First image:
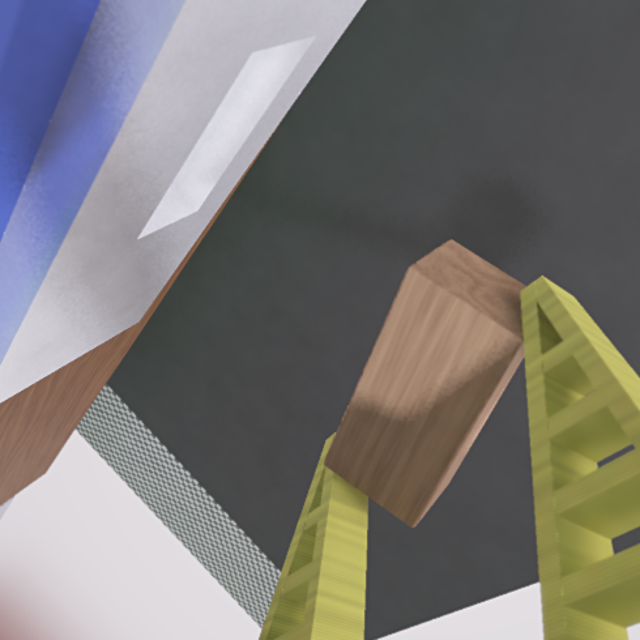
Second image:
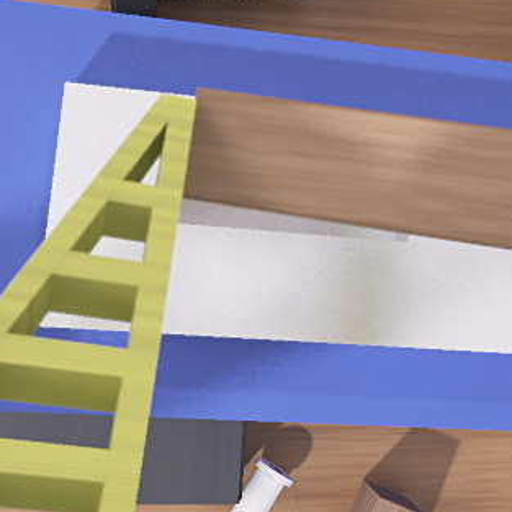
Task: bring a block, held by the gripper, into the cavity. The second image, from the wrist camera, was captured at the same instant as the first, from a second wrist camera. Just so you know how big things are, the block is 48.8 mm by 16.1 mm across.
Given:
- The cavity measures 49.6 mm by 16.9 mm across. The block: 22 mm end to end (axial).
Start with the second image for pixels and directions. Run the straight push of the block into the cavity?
Not yet. Tilt the block's back end 20.5° to the right, pivoting on its leading end. Twist it 4.4° anticlockwise, as seen from its back end. Shift the block 5 mm to the left. Then guide it straight in.

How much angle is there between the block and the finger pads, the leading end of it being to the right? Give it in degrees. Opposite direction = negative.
21.2
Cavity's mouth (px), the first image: (220, 144)
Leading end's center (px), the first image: (382, 356)
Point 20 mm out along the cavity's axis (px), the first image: (295, 229)
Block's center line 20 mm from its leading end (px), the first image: (470, 415)
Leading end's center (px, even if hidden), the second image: (373, 178)
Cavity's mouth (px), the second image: (296, 192)
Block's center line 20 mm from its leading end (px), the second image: (356, 167)
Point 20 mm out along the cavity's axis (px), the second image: (313, 186)
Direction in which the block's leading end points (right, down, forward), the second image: [0.13, 0.14, 0.98]
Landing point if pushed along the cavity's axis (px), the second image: (319, 194)
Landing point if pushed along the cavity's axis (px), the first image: (209, 162)

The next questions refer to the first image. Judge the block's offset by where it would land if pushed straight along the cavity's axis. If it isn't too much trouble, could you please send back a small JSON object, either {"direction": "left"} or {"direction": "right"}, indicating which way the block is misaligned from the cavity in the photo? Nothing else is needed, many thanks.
{"direction": "left"}

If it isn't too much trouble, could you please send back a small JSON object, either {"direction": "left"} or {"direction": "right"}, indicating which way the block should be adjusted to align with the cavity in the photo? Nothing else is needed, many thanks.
{"direction": "right"}
